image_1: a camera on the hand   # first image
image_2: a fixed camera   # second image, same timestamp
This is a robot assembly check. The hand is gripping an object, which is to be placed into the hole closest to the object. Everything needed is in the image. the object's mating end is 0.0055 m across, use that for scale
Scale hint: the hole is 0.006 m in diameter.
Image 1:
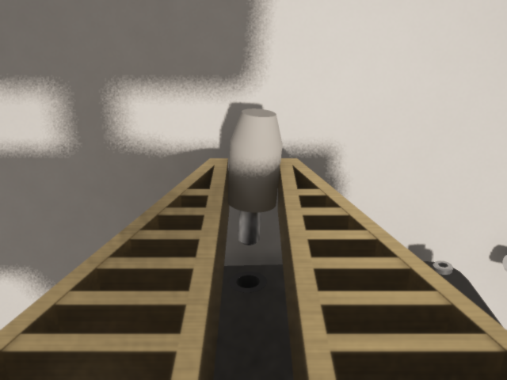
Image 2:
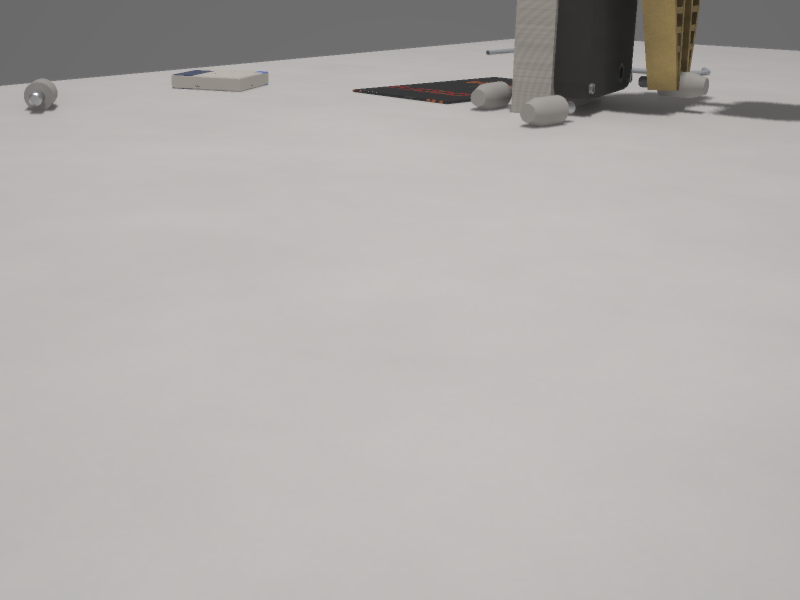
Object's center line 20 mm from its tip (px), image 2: (679, 84)
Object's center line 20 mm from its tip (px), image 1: (254, 167)
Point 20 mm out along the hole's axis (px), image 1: (245, 210)
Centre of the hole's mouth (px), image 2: (621, 72)
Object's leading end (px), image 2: (639, 81)
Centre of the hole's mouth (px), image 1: (248, 281)
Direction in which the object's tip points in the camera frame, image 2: [-0.85, -0.17, 0.50]
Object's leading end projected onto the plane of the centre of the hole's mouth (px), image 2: (620, 79)
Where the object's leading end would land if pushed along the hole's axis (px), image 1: (249, 274)
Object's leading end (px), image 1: (248, 241)
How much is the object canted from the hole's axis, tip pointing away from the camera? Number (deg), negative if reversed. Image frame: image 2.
+6
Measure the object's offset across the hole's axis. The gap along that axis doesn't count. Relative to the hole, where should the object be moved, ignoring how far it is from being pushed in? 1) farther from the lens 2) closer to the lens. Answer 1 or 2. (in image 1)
2
